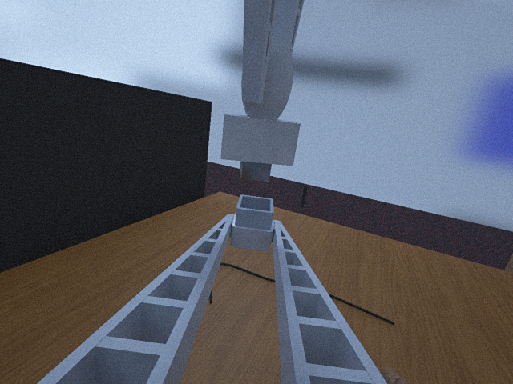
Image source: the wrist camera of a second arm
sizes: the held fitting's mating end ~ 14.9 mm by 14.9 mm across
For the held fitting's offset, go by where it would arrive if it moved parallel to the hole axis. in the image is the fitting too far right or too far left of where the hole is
too far left
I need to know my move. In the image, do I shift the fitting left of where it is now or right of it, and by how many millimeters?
Right of it, 3.1 mm
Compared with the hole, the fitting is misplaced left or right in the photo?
Left
